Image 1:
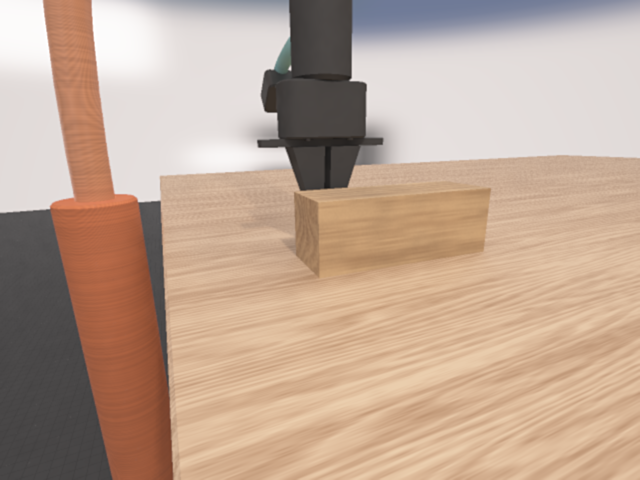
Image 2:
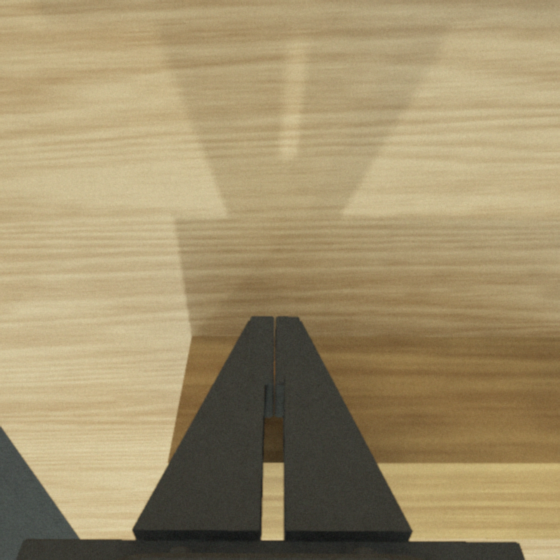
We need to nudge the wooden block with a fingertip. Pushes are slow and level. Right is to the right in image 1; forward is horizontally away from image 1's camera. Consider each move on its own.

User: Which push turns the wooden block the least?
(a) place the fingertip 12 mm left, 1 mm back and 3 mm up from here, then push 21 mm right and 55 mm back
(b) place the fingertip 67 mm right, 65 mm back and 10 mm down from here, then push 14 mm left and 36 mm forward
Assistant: (b)
